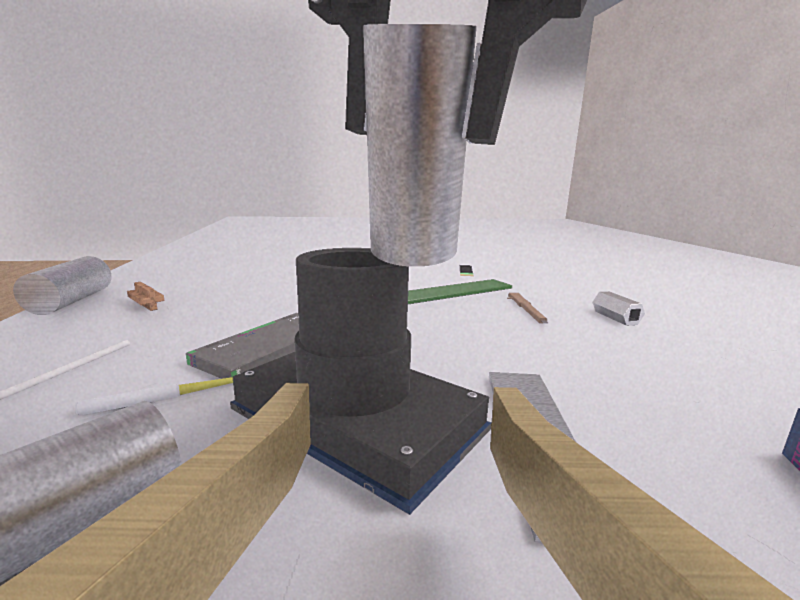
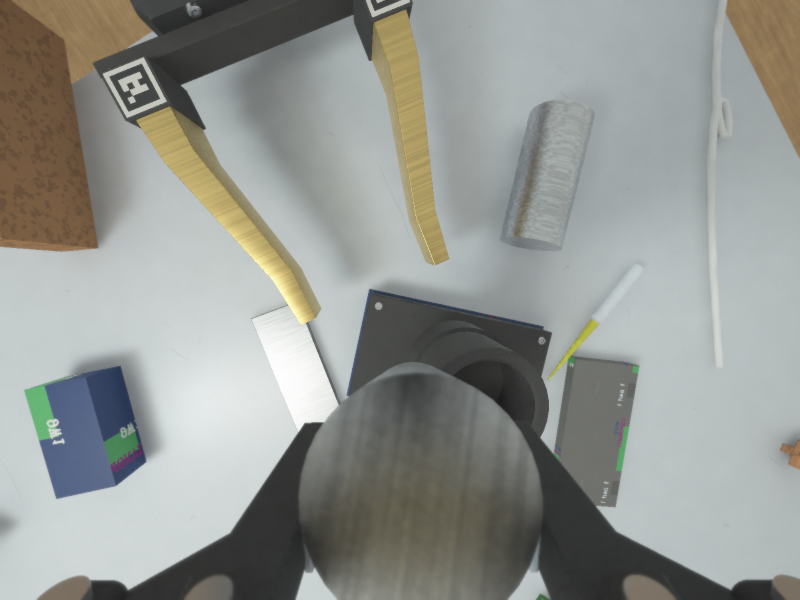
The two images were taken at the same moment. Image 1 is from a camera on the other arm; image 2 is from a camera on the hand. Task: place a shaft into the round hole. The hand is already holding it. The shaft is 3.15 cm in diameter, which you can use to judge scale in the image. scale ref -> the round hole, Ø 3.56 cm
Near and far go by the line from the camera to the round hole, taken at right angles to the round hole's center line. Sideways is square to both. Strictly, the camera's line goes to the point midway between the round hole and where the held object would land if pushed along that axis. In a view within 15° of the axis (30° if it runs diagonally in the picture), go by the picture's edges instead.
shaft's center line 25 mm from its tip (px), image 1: [415, 178]
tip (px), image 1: [413, 247]
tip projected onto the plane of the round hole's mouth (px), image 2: [411, 402]
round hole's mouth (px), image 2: [488, 409]

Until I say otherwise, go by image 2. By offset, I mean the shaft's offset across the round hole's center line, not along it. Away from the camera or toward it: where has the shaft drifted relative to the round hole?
Toward it

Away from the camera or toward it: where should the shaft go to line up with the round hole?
Away from it
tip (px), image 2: [413, 410]
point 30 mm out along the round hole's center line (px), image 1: [352, 179]
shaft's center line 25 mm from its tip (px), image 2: [414, 426]
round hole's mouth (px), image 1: [353, 257]

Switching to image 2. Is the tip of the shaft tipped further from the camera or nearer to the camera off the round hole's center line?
further

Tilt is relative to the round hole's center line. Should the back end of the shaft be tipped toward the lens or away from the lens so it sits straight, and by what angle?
Away from the lens, 14°

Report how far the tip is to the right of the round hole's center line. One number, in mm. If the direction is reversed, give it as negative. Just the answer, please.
-23

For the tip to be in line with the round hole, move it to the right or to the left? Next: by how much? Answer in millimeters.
23 mm right
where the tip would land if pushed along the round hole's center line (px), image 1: [413, 266]
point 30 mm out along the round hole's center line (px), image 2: [524, 455]
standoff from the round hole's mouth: 7 mm
